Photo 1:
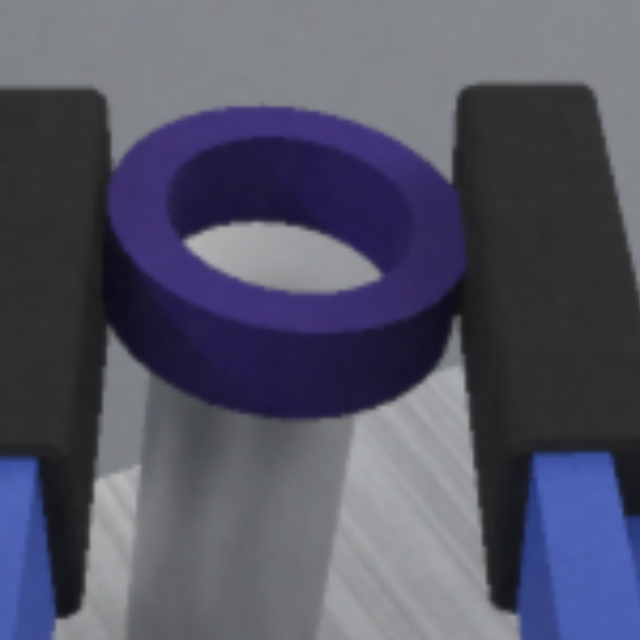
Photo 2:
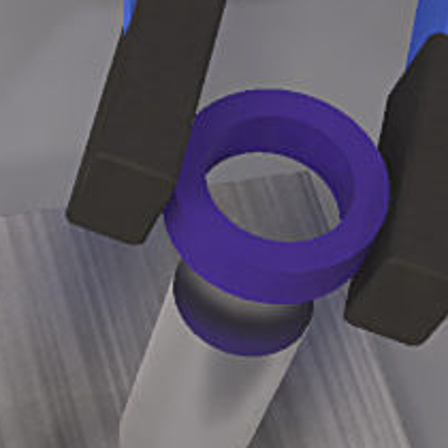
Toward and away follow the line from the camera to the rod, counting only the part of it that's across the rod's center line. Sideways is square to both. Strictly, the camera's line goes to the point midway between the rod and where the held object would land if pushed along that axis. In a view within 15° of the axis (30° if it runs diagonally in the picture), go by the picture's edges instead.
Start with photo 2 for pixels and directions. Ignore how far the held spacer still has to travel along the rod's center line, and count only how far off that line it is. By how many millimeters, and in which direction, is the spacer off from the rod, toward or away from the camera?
9.2 mm away from the camera
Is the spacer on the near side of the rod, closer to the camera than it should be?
No
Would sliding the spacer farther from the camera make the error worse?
Yes
